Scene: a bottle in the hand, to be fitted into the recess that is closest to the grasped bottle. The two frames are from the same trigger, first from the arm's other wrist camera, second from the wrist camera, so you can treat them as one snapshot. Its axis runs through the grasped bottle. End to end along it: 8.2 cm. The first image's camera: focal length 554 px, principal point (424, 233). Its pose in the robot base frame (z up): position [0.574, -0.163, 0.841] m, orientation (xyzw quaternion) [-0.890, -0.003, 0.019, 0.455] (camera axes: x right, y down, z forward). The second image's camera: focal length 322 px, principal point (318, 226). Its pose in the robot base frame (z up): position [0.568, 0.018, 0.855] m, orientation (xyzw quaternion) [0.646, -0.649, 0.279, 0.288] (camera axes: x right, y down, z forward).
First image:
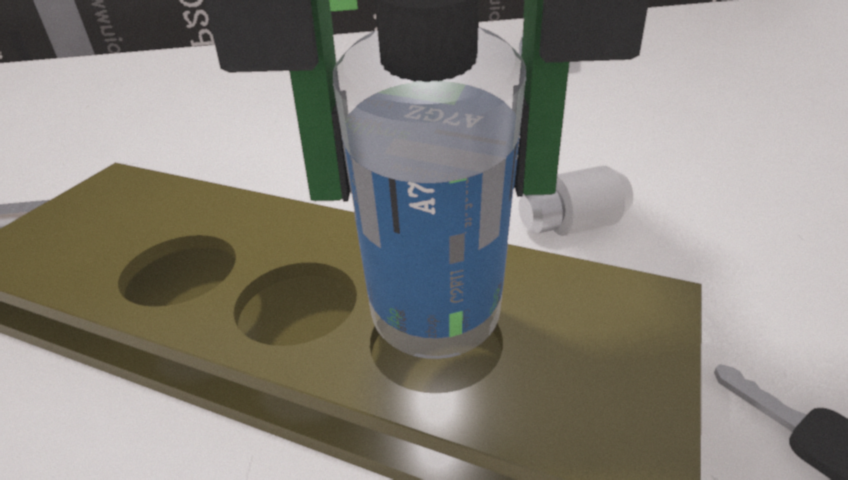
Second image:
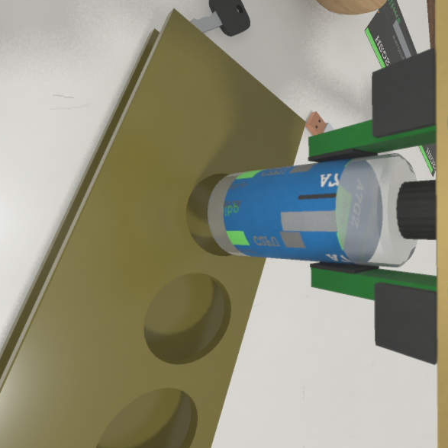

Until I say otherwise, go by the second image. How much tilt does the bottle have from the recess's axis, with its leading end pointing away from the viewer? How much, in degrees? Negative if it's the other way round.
-9.2

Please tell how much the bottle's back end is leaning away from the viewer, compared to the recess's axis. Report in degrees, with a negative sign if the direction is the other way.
9.2

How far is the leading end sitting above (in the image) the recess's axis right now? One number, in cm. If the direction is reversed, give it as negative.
0.0

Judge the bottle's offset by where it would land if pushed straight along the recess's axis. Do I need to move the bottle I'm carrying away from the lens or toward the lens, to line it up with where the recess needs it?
I need to move it away from the lens.

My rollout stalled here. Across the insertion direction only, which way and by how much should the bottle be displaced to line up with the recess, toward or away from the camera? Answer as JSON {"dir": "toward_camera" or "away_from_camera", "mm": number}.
{"dir": "away_from_camera", "mm": 1}

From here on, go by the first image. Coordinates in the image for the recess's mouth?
(436, 339)

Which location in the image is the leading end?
(435, 307)

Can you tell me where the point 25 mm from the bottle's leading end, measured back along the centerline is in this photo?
(433, 240)

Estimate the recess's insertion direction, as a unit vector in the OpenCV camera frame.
[0.03, 0.81, 0.58]

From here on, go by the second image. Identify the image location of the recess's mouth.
(226, 214)

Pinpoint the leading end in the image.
(238, 214)

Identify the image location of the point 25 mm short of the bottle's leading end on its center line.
(285, 213)

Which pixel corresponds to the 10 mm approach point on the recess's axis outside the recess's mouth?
(239, 214)

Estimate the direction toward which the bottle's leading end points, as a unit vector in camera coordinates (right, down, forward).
[-0.83, 0.00, 0.55]

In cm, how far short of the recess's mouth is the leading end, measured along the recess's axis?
1.1 cm

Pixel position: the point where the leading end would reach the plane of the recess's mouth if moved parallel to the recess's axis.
(224, 214)

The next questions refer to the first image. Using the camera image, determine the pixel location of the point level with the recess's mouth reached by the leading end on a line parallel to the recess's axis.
(436, 336)
